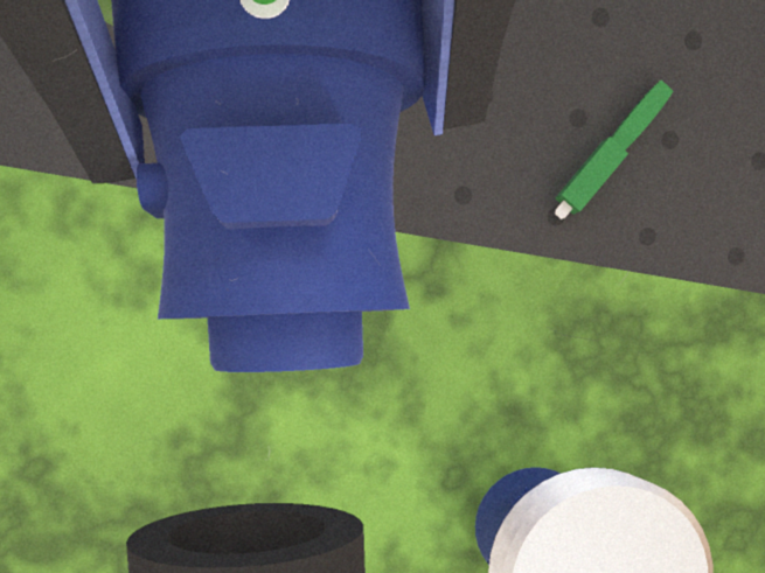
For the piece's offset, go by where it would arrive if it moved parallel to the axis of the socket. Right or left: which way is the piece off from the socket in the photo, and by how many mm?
Right, 8.1 mm
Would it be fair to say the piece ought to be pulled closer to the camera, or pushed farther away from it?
pulled
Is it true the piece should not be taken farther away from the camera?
Yes
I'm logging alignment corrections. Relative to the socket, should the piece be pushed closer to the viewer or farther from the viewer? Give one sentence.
It should be pushed closer to the viewer.
